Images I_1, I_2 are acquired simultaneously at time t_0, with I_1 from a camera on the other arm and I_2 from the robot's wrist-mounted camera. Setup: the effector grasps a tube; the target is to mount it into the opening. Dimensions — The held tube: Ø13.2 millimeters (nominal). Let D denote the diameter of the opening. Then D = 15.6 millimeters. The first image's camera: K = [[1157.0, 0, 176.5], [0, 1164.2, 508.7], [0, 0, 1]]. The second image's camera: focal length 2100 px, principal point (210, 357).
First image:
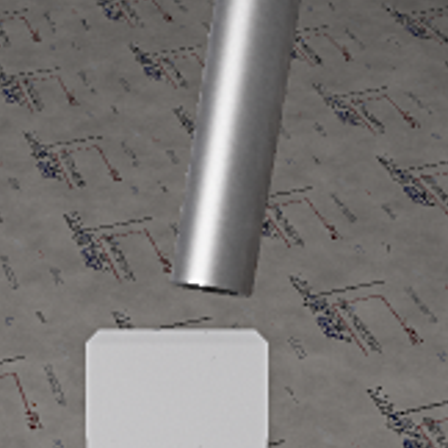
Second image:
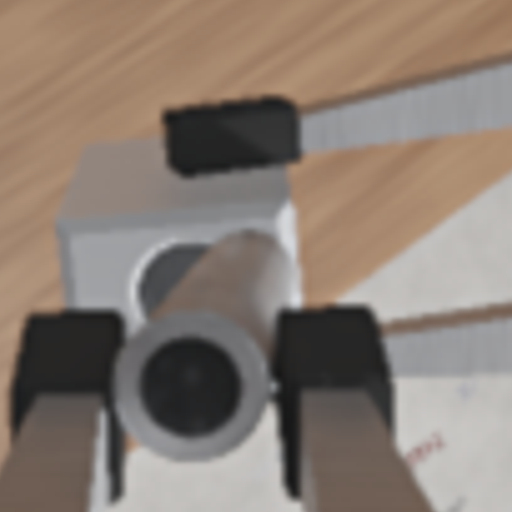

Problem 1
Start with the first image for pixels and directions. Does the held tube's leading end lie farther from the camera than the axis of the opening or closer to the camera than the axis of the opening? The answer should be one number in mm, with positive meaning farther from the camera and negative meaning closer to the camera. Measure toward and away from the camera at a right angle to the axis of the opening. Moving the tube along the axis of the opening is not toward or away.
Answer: -8.7
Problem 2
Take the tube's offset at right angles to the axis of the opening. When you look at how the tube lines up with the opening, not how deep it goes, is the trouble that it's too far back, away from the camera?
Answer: No
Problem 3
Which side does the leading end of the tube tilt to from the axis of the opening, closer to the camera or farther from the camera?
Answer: closer
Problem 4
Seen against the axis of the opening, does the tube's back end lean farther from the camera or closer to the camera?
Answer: farther
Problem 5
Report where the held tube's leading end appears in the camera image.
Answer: (210, 289)
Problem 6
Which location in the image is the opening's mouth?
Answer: (188, 330)
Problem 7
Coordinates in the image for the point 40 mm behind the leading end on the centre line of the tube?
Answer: (253, 29)
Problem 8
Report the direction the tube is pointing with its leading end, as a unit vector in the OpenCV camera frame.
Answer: [-0.16, 0.98, 0.11]
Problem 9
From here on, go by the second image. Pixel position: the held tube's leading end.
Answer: (248, 276)
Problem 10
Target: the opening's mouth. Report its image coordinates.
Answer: (189, 294)
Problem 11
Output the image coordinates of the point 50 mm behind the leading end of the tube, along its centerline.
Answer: (230, 310)
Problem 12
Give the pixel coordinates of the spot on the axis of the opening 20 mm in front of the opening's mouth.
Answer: (185, 330)
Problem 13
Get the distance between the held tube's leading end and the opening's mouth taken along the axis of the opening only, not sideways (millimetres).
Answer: 6.2 mm
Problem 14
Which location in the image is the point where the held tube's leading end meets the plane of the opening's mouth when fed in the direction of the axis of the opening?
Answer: (248, 265)
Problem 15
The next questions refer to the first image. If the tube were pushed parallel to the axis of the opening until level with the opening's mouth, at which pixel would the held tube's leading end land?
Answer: (210, 329)
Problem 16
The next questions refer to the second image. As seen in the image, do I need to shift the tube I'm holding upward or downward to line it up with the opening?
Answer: downward
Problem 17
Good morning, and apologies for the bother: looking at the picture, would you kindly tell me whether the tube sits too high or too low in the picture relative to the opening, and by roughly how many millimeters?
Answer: Too high, by 4.2 mm
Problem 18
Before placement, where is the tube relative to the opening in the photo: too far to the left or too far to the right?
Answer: It's too far to the right.
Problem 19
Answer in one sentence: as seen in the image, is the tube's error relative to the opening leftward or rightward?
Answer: Its error is rightward.
